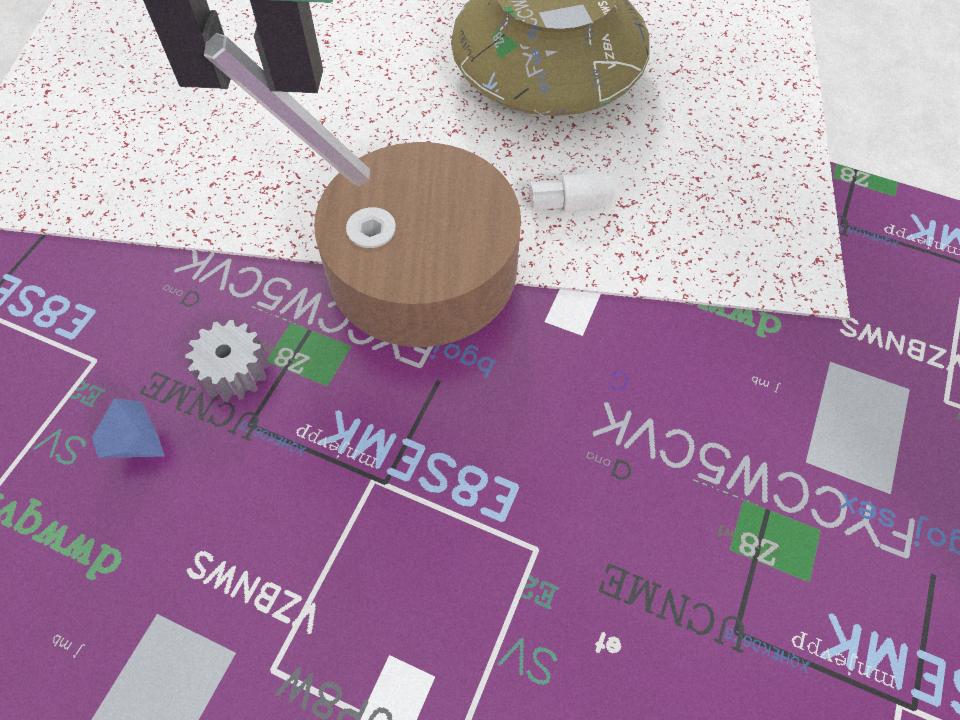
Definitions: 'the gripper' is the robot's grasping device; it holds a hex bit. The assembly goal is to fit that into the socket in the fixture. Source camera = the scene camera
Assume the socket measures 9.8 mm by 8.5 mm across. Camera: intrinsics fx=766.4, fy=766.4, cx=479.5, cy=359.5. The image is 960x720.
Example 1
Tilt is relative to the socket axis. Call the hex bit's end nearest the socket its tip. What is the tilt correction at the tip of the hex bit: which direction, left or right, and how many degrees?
Left, 25.1°

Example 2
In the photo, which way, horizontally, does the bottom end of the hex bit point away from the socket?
Right

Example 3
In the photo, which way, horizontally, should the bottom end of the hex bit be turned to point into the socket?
Left

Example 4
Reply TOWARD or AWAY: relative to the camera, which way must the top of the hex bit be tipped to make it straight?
AWAY

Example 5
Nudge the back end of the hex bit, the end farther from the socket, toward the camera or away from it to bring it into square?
Away from it

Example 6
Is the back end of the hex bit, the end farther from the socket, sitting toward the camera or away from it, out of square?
Toward the camera
